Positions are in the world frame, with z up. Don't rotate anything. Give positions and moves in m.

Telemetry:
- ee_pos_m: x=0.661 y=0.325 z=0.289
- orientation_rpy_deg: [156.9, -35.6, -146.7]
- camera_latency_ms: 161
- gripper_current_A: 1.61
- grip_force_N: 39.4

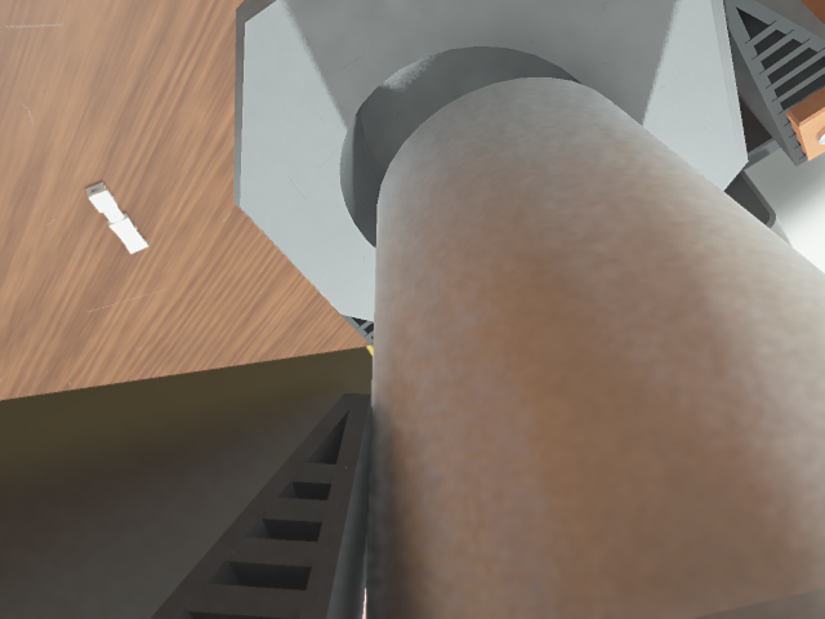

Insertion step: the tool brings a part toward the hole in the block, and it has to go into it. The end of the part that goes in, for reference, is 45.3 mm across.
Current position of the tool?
x=0.661 y=0.325 z=0.289
